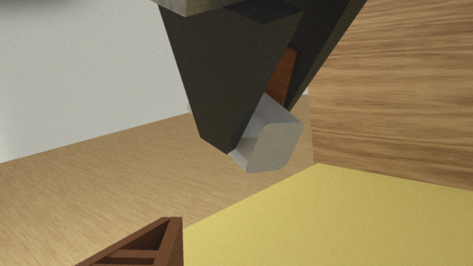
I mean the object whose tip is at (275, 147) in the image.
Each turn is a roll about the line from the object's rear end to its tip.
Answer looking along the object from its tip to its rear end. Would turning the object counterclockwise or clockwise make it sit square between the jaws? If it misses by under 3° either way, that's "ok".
counterclockwise
